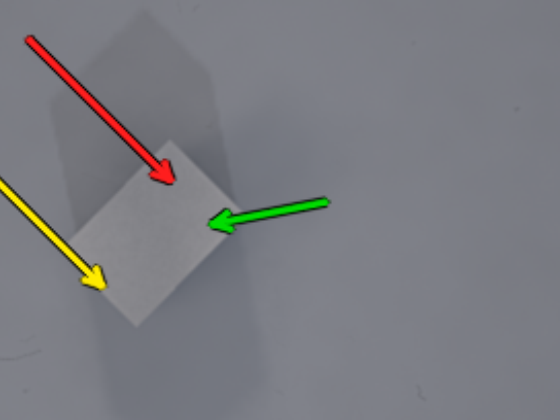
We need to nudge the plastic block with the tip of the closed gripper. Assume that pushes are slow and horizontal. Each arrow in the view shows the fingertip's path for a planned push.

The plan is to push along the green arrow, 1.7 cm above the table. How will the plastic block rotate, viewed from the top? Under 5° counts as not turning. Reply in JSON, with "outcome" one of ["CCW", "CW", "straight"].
{"outcome": "straight"}
